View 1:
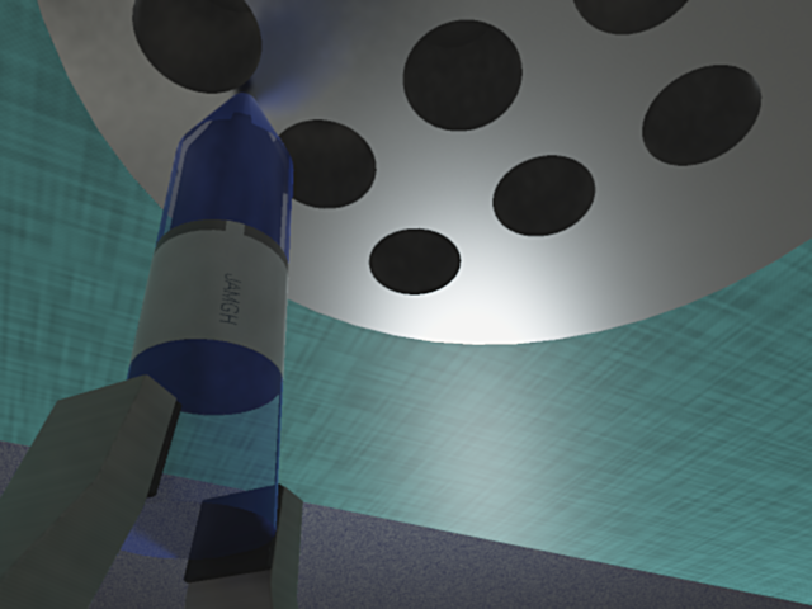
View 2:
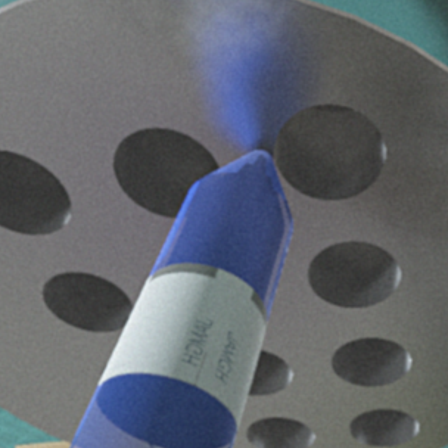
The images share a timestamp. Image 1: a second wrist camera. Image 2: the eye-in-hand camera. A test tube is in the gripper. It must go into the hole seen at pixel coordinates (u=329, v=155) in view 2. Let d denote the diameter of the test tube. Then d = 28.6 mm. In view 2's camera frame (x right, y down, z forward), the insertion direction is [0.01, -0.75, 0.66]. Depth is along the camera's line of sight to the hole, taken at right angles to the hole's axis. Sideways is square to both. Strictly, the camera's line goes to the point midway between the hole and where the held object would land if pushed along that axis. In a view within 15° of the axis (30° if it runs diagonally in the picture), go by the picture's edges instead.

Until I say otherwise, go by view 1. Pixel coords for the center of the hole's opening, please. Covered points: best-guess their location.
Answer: x=198, y=35
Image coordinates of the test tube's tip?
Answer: x=243, y=104
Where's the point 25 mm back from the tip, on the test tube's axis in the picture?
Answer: x=235, y=164
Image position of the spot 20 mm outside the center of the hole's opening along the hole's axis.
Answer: x=179, y=74
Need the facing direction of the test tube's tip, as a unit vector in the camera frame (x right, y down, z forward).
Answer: [-0.07, -0.80, 0.60]
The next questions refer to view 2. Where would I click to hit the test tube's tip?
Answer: x=261, y=160
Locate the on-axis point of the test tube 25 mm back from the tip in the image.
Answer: x=240, y=216
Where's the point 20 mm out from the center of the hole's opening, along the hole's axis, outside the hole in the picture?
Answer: x=327, y=197
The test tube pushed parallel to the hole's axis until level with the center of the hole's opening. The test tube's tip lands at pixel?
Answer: x=261, y=155
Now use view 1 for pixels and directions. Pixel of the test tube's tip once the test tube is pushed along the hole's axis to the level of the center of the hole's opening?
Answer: x=245, y=98
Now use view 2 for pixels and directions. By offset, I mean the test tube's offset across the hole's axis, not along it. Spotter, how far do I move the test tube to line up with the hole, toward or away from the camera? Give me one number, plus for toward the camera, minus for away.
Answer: +3 mm
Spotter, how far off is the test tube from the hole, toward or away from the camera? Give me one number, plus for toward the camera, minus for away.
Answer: -3 mm
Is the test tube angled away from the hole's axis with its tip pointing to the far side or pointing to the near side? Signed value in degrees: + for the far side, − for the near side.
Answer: -2.0
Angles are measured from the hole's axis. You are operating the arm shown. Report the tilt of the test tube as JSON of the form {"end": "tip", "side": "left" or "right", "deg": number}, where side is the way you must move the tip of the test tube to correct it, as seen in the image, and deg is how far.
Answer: {"end": "tip", "side": "left", "deg": 6.6}
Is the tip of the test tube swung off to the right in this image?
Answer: Yes.
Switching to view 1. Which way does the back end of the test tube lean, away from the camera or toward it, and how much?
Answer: Away from the camera, 3.0 degrees.
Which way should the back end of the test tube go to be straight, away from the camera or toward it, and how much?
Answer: Toward the camera, 3.0 degrees.
